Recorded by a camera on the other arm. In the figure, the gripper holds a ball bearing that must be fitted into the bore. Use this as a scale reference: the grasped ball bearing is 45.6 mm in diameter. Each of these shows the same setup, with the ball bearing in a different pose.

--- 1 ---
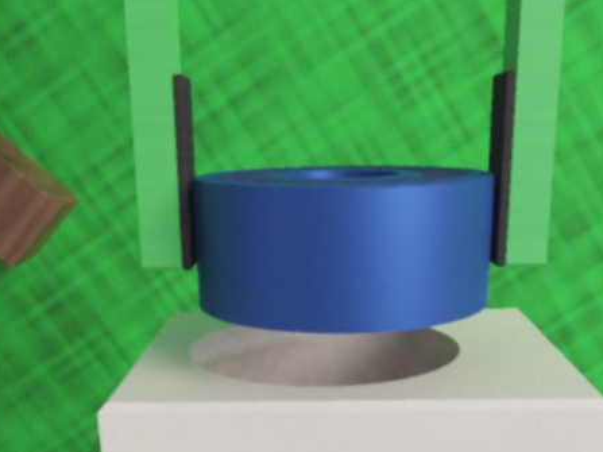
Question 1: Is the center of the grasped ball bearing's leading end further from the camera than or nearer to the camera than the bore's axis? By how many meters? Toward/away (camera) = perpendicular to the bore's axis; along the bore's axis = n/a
0.0079 m nearer

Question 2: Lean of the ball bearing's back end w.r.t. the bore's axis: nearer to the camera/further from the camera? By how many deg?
0 degrees

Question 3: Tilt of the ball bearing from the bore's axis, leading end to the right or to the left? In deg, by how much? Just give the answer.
0 degrees

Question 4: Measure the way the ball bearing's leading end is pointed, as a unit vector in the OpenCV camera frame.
[0.02, 0.95, 0.32]

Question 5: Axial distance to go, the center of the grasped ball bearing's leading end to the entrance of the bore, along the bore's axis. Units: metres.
0.0099 m

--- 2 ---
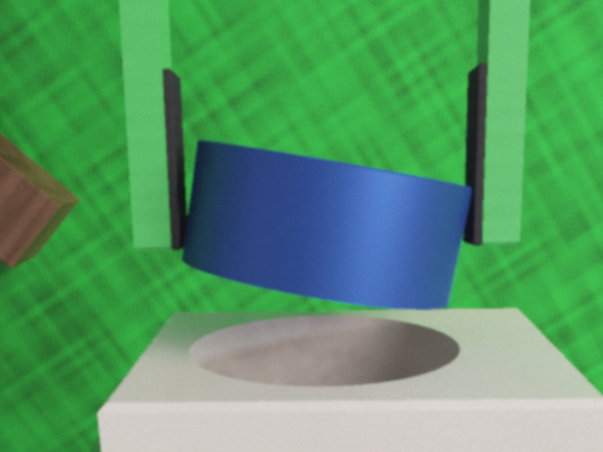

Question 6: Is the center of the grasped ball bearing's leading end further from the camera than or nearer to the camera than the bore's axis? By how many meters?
0.0019 m further

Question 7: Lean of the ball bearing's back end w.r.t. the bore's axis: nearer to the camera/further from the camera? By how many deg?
4 degrees further

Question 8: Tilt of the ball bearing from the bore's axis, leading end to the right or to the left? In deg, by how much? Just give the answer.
11 degrees left

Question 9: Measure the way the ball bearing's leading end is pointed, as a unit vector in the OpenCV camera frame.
[-0.17, 0.95, 0.25]

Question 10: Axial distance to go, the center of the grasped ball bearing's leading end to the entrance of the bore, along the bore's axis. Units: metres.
0.0111 m

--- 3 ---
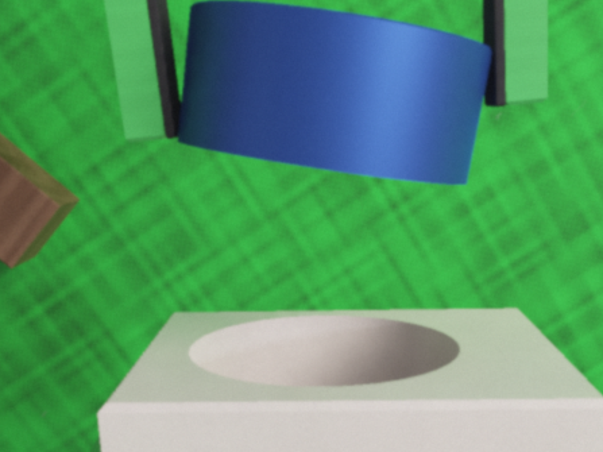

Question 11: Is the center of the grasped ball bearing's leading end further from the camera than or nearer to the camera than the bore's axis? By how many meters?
0.0028 m nearer

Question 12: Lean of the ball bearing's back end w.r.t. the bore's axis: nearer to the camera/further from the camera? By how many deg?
1 degree further

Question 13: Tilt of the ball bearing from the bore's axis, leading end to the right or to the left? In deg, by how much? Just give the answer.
9 degrees left

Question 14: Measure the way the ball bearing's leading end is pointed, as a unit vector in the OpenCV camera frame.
[-0.14, 0.94, 0.31]

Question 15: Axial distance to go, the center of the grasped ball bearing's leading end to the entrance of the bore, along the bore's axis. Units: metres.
0.0308 m

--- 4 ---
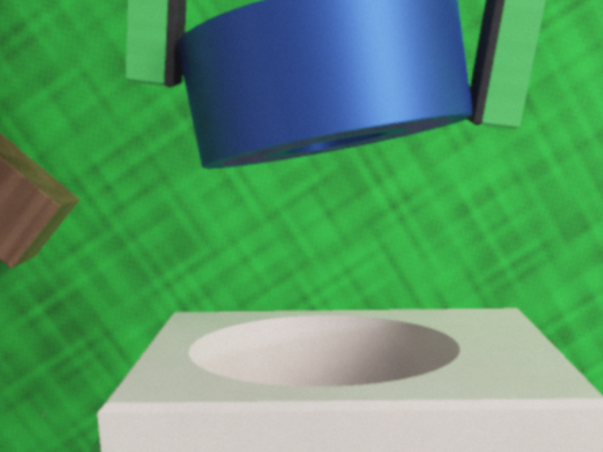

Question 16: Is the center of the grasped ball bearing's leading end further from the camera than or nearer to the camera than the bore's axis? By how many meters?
0.0066 m further

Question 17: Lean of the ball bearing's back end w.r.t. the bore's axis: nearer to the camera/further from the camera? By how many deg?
6 degrees further

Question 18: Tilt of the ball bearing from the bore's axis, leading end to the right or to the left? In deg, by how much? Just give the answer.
9 degrees right

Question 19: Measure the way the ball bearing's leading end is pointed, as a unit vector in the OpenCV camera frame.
[0.18, 0.96, 0.22]

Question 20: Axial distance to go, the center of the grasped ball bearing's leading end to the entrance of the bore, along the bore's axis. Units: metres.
0.0333 m

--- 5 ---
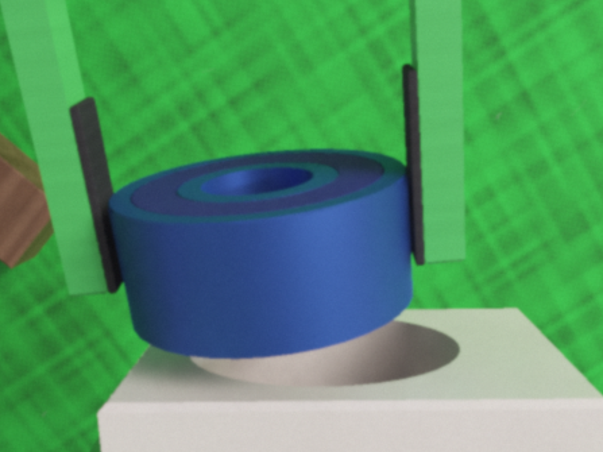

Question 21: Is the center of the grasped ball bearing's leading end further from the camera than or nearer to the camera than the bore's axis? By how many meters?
0.0059 m nearer

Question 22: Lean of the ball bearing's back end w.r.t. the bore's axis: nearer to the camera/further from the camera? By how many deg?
8 degrees nearer

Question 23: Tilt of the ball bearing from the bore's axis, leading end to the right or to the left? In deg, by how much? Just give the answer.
5 degrees right

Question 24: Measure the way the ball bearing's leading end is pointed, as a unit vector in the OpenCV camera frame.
[0.10, 0.89, 0.45]

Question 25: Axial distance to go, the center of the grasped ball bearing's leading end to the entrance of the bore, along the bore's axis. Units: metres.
0.0094 m

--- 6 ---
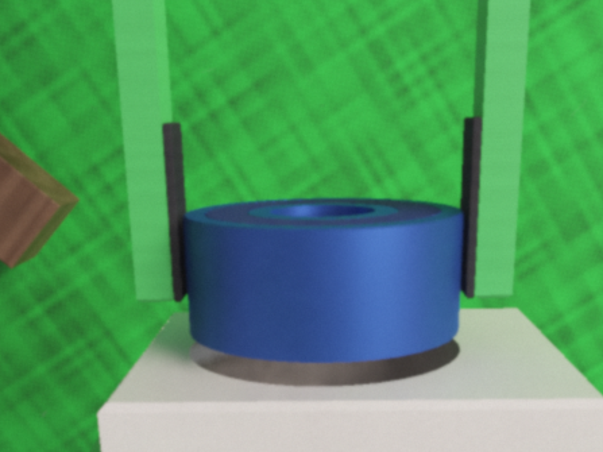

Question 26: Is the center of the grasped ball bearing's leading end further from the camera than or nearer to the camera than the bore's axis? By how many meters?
0.0000 m

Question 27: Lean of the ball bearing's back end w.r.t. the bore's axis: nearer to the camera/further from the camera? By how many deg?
0 degrees

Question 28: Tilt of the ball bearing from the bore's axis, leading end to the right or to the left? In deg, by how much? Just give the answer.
0 degrees

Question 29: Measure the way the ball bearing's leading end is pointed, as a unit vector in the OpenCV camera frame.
[0.02, 0.95, 0.32]

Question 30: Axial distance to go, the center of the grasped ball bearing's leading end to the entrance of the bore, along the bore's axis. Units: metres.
0.0035 m

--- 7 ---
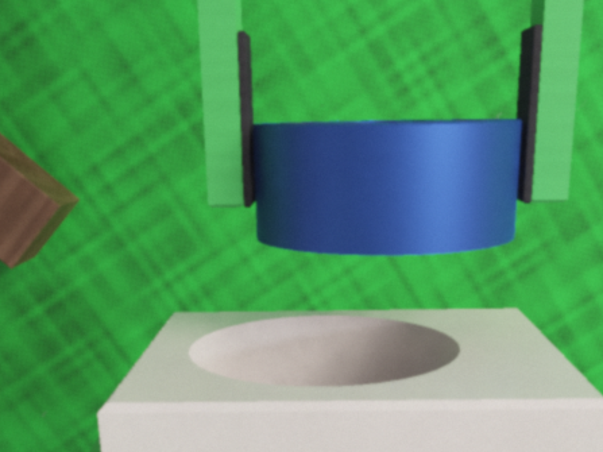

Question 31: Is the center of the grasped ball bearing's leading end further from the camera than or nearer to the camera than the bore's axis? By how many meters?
0.0121 m further

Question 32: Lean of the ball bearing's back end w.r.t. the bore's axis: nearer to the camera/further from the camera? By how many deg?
0 degrees

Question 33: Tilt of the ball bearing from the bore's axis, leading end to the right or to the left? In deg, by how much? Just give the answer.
0 degrees

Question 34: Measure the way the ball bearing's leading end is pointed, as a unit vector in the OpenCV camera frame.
[0.02, 0.95, 0.32]

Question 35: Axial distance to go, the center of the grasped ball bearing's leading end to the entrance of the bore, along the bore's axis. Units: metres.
0.0172 m

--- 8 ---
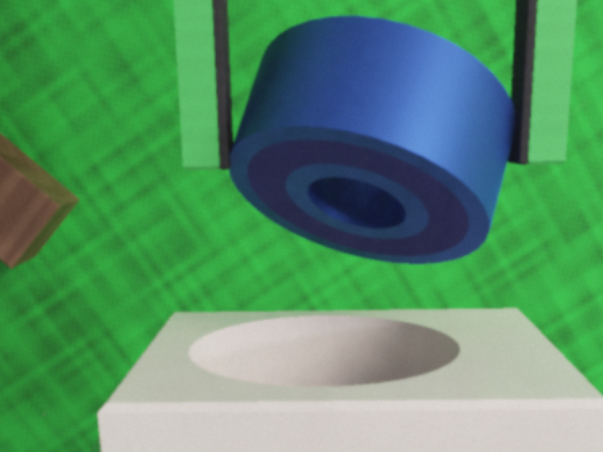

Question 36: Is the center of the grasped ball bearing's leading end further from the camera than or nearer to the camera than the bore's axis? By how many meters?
0.0057 m further

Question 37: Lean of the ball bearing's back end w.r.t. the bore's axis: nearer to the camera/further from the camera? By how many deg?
32 degrees further

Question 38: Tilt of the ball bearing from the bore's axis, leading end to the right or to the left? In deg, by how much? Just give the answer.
16 degrees left

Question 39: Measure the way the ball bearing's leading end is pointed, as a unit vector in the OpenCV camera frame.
[-0.27, 0.94, -0.20]

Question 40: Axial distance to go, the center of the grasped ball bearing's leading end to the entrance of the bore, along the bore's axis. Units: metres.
0.0234 m
